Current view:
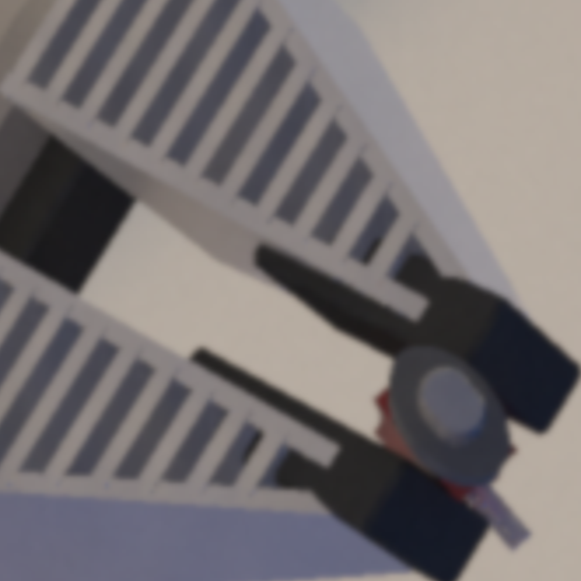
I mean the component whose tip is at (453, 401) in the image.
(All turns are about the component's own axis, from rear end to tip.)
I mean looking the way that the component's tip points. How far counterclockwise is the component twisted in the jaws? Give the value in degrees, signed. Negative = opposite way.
18
